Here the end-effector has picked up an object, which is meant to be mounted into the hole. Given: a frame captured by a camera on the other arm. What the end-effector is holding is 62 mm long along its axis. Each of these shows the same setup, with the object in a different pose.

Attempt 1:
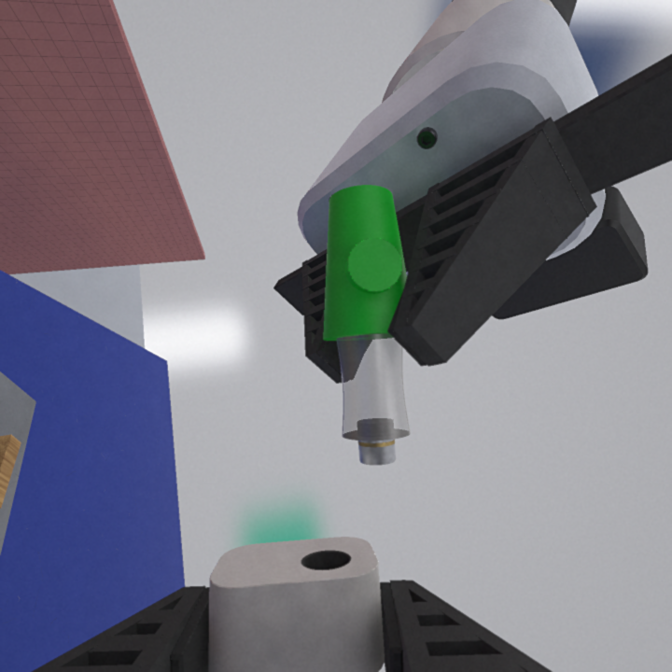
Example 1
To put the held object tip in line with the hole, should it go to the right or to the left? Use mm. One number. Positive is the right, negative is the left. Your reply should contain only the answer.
-12.0
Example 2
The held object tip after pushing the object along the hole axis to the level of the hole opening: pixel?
[383, 539]
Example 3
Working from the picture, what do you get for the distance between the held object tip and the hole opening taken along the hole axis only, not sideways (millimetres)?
16.6

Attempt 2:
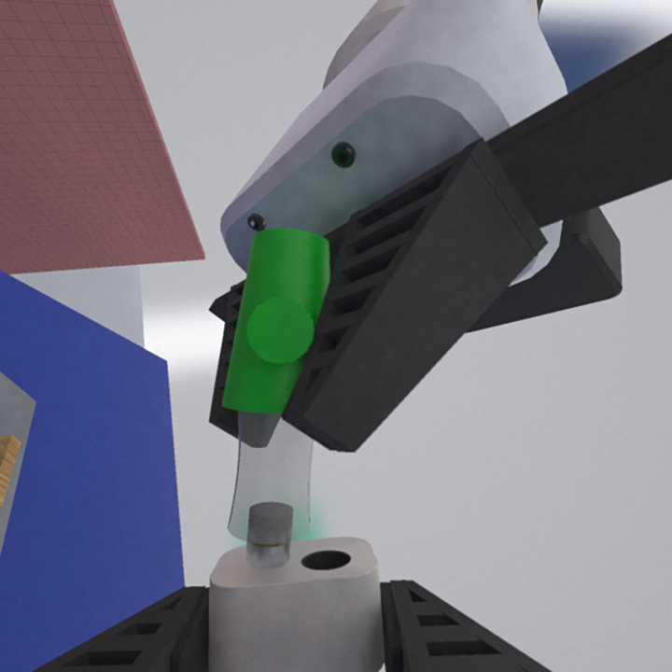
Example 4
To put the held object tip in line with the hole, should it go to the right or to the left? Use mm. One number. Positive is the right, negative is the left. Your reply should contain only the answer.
11.1
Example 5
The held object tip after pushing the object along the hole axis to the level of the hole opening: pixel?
[267, 568]
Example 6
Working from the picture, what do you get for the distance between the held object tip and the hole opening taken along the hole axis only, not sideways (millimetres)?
1.8
